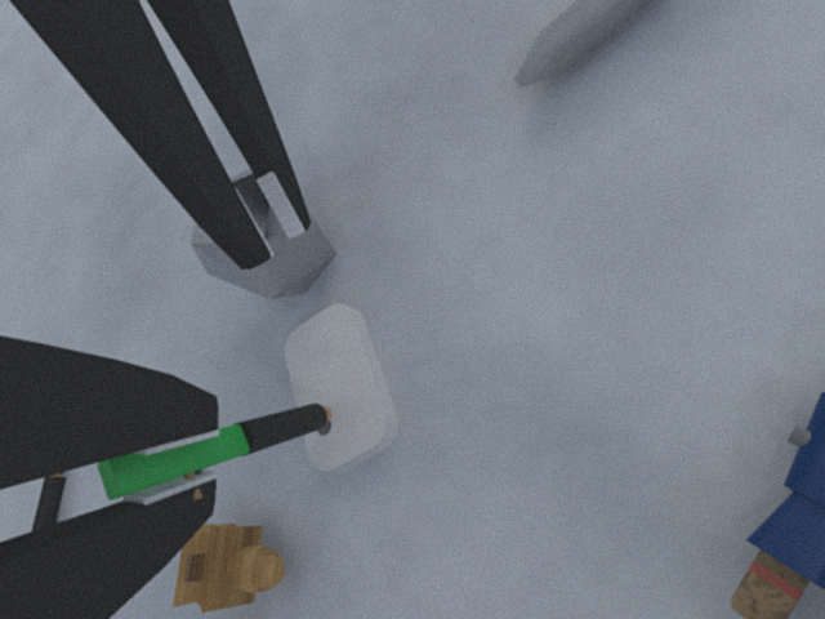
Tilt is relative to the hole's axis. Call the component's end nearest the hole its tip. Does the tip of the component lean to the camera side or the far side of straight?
It leans to the far side, by 12°.
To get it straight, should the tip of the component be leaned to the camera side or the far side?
Lean it 12° to the camera side.
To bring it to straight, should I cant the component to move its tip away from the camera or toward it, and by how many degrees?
Tip toward the camera, 12°
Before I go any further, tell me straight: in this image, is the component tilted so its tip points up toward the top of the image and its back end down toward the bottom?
Yes
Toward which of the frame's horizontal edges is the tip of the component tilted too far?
Toward the top edge
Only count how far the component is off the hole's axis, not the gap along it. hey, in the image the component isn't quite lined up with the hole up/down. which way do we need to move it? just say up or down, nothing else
down
